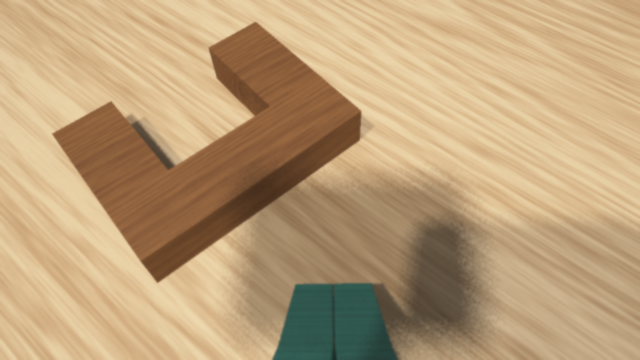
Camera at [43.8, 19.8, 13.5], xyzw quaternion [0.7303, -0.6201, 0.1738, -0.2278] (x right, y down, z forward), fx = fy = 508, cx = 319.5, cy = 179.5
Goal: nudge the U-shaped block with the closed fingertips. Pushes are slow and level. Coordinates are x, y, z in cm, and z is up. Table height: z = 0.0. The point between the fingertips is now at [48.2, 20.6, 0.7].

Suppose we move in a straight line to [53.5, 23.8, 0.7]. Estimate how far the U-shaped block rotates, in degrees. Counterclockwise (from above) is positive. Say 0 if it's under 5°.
19
